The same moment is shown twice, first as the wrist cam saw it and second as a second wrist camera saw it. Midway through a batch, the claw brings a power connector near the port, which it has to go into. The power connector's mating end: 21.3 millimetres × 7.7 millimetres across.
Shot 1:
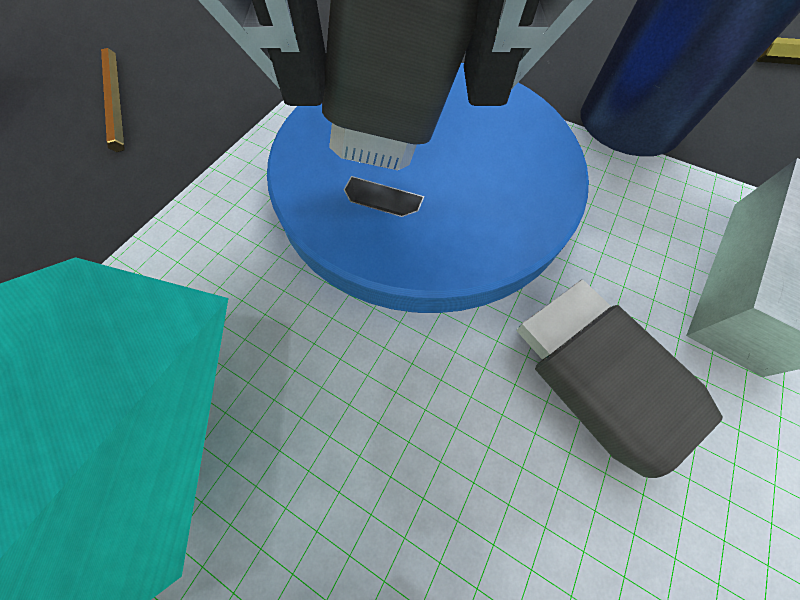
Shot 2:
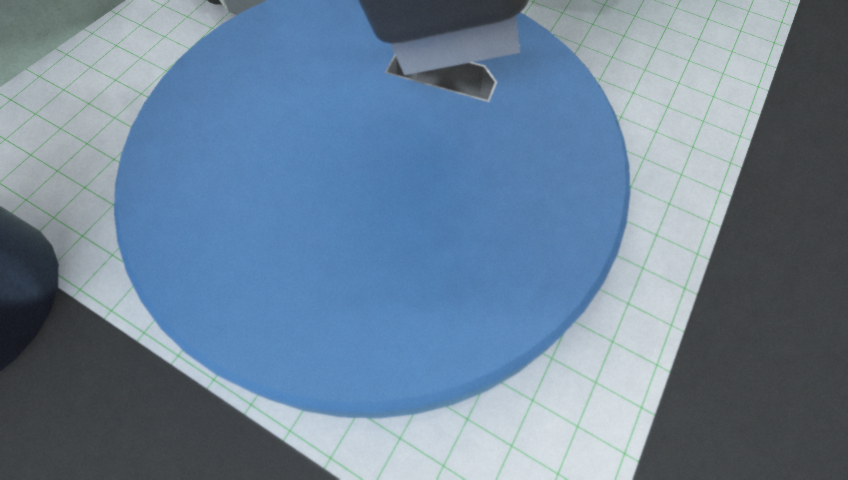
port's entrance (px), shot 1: (381,197)
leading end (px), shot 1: (370,155)
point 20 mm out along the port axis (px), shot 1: (378,137)
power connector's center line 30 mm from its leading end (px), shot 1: (401,23)
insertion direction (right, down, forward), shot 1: [0.00, 0.43, 0.90]
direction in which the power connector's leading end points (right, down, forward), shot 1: [-0.26, 0.48, 0.84]
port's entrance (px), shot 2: (443,71)
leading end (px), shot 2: (460,48)
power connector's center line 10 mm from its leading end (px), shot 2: (448,5)
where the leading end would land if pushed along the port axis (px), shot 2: (456,89)
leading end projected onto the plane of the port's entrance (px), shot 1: (372,184)
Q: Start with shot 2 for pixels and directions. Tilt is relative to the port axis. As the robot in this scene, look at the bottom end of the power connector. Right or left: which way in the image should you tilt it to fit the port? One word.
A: left
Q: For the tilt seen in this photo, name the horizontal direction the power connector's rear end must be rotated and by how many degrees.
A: Right, 15°
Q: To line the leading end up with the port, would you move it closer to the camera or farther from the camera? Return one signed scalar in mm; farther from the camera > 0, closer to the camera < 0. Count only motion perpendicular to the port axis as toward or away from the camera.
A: +4.6
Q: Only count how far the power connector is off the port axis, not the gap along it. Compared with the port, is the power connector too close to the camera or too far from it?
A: Too close
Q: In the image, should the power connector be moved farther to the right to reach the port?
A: No
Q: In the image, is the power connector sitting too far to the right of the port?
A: Yes
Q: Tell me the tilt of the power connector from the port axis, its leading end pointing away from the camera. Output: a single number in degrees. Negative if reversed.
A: +6
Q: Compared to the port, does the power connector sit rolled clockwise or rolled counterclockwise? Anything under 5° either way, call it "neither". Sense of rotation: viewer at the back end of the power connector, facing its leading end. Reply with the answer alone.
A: counterclockwise
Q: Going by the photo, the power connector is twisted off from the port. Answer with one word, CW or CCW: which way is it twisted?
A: CCW
